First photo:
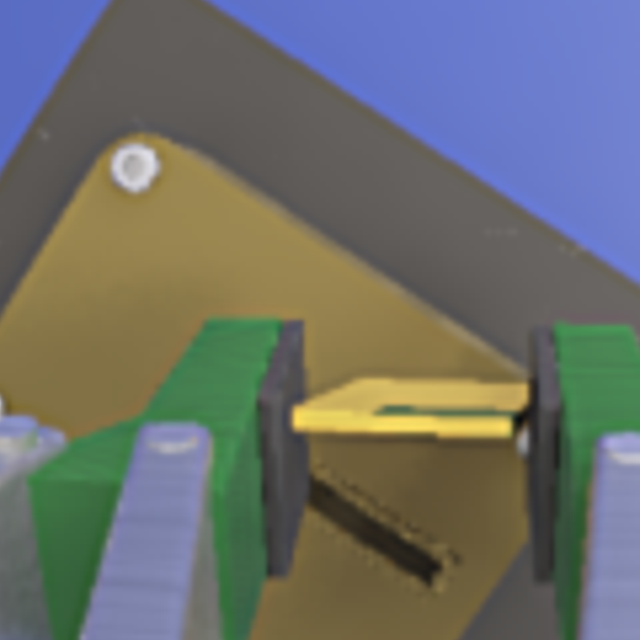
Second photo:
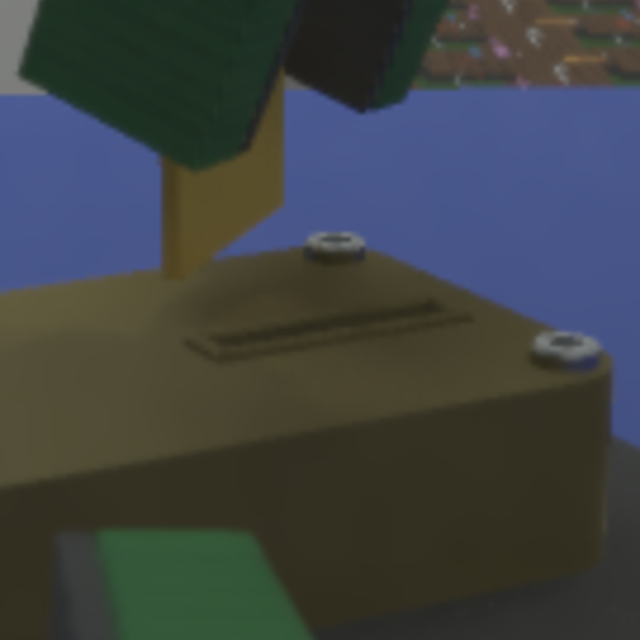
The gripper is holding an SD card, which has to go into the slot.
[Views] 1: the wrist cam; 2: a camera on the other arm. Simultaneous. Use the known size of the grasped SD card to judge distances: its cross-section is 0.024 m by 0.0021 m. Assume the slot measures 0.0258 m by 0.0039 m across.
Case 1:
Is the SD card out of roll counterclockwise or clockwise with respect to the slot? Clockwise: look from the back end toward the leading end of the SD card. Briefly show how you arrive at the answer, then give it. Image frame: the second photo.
Across its leading end, its midline runs from (216, 240) to (234, 243)
Matched to the slot, that would run from (220, 238) to (230, 245)
So it's rolled about 33° counterclockwise
Final answer: counterclockwise
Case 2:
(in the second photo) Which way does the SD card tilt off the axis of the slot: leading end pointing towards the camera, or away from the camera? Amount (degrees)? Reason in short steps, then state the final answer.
Leading end at (225, 242)
10 mm back along its center line: (224, 154)
If it were straight, that would be at (226, 151)
The difference has a component of 2.4 px towards the camera
At about 2.29 px/mm, that's 2.4 / 2.29 = 1.0 mm
Its back end leans asin(1.0 / 10) = 6° that way, so its leading end points away from the camera
Final answer: away, 6 degrees
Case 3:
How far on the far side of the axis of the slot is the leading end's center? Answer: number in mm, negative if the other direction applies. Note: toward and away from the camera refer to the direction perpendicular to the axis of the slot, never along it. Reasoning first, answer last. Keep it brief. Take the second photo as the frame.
The second photo: leading end at (225, 242), slot at (328, 322)
The first photo: leading end at (451, 389), slot at (355, 521)
Let g be the gap along the axis, d the offset away from the second photo's camera, and s the offset to the right in the second photo
s ≈ -10.6 mm
In the second photo it looks 8.4 mm out along the axis: 0.95 g + 0.3 d + 0.01 s = 8.4
In the first photo it looks -21.1 mm out along the axis: 0.23 g - 0.87 d + 0.43 s = -21.1
Solving: g = 2.7 mm, d = 19.7 mm
Final answer: 19.7
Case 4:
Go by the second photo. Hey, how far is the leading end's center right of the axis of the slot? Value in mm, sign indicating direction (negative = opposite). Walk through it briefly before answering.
Leading end at (225, 242), slot at (328, 322)
Gap along the axis ≈ 2.6 mm
Pushed straight in, it lands at (225, 265)
Its miss has a component of 103.7 px left
Scale that way ≈ 9.75 px/mm
Offset = 103.7 / 9.75 = 10.6 mm
Final answer: -10.6
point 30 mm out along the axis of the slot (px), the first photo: (316, 570)
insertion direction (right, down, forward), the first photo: [0.05, 0.05, 1.00]
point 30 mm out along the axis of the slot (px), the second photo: (334, 26)
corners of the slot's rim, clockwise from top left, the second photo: (205, 335), (427, 299), (449, 309), (224, 346)
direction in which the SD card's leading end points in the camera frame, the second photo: [0.07, 0.92, 0.39]
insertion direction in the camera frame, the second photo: [0.03, 0.95, 0.30]
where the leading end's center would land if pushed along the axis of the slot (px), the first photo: (453, 388)
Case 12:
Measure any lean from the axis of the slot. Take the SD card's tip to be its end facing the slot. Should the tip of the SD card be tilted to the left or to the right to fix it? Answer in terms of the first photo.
The tip should be tilted to the left.
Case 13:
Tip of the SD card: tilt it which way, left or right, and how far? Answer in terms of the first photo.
6° to the left
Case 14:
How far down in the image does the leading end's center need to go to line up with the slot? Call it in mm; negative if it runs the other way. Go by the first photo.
18.1
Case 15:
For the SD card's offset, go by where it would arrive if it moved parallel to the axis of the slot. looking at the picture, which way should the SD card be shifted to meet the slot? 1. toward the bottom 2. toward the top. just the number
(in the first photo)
1
